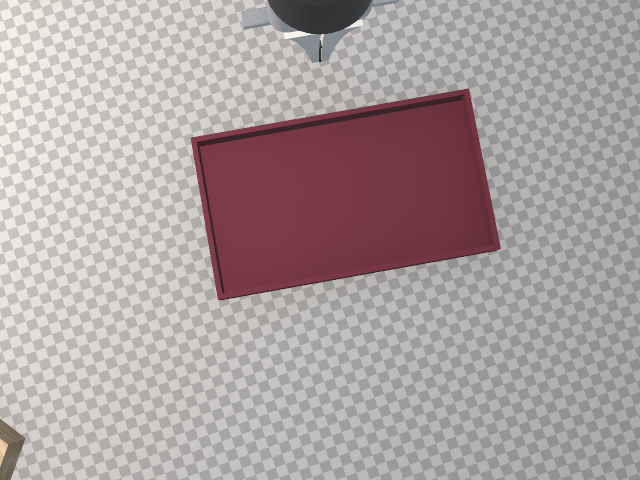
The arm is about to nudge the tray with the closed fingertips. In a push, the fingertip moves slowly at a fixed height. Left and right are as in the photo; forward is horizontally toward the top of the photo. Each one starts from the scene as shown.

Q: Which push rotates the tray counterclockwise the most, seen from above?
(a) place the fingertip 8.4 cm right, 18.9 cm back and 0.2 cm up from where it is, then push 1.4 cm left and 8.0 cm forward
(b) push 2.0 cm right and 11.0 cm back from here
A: (a)

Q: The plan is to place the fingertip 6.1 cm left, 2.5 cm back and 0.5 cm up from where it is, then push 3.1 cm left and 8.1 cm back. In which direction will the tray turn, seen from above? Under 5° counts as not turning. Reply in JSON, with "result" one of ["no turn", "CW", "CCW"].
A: {"result": "CCW"}

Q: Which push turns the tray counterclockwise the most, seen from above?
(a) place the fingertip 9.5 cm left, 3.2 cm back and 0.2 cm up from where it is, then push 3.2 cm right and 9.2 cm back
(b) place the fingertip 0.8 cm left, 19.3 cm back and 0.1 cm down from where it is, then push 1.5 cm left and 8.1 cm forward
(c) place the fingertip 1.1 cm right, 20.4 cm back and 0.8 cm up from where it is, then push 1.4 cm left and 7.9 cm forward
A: (a)

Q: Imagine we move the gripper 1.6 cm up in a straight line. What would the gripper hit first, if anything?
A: Nothing

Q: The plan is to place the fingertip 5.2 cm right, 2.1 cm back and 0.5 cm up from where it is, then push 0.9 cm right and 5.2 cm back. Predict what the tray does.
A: It slides, and turns clockwise by about 15° (seen from above).

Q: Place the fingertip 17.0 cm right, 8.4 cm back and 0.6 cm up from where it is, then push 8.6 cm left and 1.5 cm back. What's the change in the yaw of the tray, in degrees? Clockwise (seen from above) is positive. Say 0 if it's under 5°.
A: 0

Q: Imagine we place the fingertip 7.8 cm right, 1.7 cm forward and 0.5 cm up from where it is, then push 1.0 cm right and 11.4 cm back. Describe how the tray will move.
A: It slides, and turns clockwise by about 25° (seen from above).
